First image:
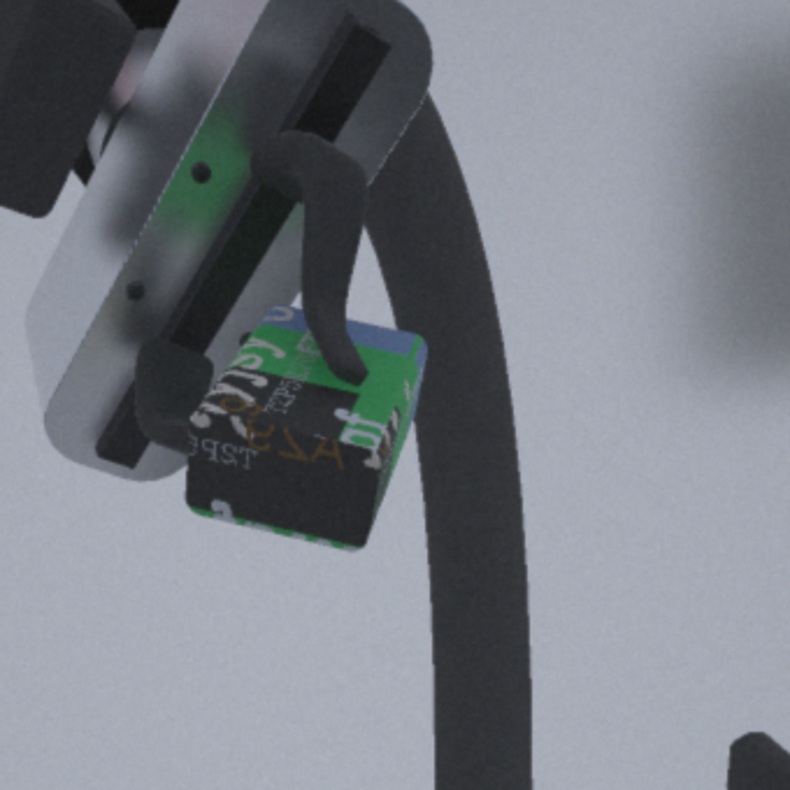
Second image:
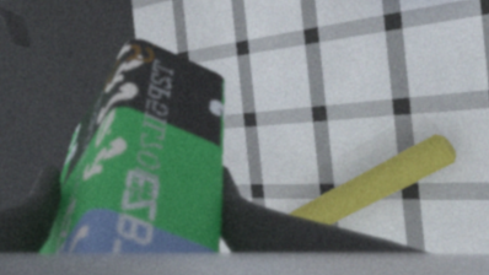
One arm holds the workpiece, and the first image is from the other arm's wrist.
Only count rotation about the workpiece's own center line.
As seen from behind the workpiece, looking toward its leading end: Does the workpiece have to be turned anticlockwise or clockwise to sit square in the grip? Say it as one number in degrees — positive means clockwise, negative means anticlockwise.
-25
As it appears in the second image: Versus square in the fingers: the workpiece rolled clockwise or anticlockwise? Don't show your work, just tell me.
clockwise
